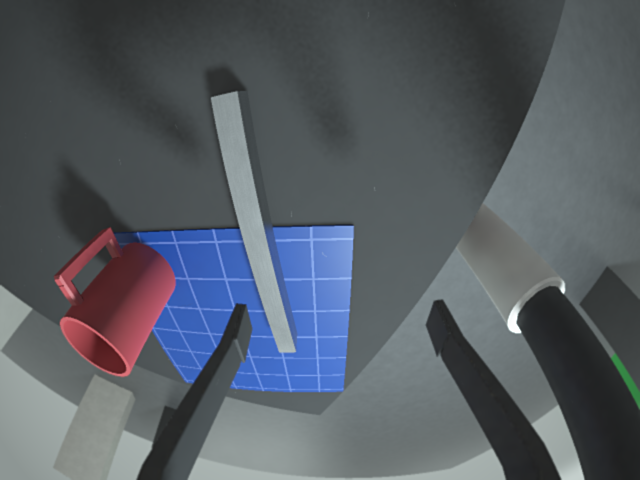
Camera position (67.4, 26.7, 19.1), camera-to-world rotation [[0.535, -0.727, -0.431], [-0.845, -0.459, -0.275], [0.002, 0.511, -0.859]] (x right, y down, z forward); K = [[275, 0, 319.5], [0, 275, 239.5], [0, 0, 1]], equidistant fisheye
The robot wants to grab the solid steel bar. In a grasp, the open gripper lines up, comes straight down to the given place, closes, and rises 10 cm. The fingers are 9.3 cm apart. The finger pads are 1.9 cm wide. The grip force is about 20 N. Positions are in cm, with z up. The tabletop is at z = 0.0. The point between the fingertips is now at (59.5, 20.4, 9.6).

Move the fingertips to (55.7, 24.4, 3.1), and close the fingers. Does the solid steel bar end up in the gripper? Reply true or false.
false
